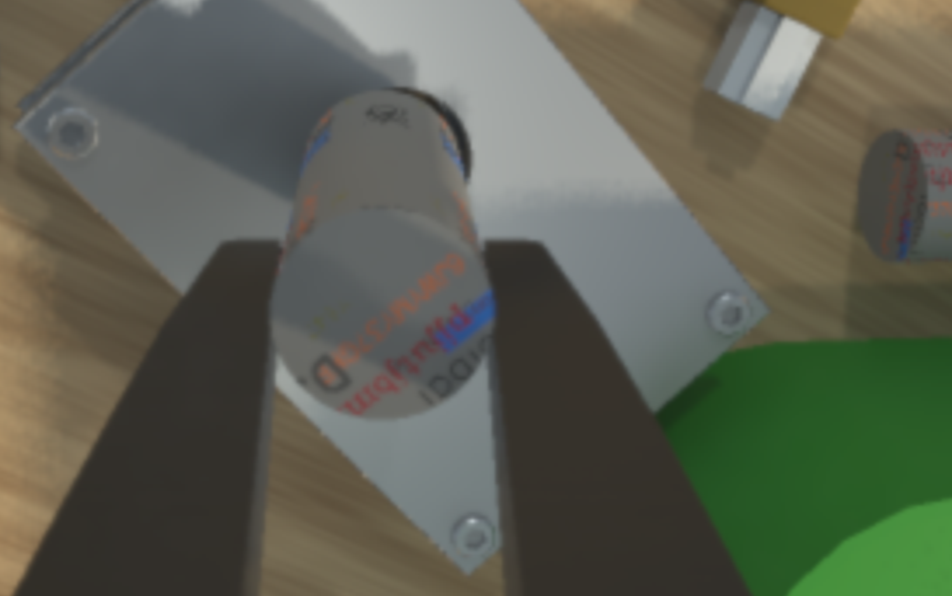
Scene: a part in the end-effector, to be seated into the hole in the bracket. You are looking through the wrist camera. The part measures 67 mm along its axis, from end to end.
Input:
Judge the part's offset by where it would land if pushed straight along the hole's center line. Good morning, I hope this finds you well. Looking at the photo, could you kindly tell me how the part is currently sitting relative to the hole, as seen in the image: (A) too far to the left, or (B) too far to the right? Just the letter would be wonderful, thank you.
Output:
A
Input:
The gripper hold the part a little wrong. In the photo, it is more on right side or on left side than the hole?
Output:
Left side
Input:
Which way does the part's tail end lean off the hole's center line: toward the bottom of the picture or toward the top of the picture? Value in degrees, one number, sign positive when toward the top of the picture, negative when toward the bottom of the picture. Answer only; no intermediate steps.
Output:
1
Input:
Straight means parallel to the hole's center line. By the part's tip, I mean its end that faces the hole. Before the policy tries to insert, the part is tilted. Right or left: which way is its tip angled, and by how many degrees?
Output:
Right, 11 degrees
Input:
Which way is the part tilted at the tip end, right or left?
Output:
Right
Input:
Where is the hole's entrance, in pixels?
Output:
(397, 164)
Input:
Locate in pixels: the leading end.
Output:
(381, 167)
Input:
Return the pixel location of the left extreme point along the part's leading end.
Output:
(304, 167)
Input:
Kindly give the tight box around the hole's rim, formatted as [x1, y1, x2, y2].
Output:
[320, 87, 472, 238]
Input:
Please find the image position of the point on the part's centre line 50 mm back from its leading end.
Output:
(381, 268)
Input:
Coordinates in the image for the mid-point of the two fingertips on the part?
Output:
(381, 258)
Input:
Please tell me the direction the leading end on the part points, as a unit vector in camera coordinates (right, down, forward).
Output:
[0.00, -0.29, 0.96]
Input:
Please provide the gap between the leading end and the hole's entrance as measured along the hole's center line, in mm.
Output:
2 mm
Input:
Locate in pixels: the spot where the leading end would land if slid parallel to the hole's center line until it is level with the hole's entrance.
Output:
(378, 163)
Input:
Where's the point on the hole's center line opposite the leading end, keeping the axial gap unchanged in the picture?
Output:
(400, 168)
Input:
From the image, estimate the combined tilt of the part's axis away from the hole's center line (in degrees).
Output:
11°
